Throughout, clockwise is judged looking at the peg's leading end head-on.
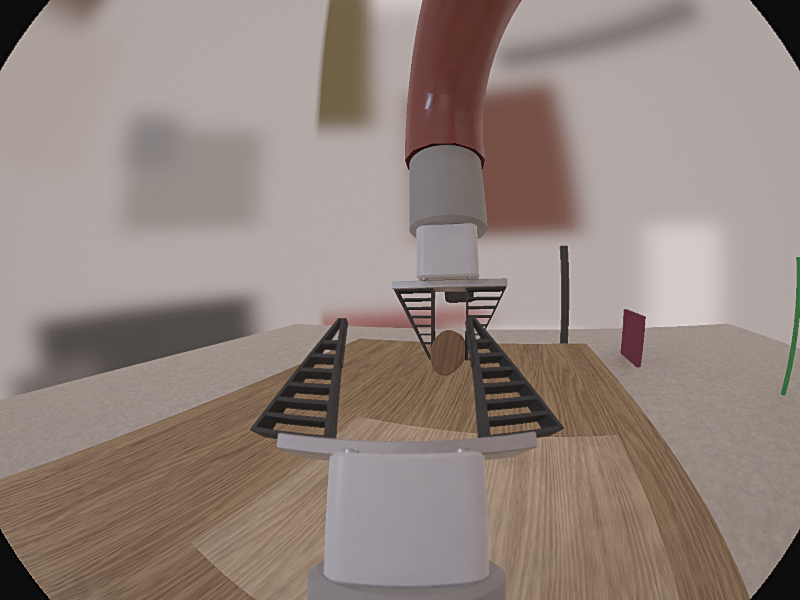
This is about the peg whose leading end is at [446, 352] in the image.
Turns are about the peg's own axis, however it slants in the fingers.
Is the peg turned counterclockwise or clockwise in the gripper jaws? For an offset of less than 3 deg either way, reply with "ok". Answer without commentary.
Clockwise

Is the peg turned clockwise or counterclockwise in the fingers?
Clockwise
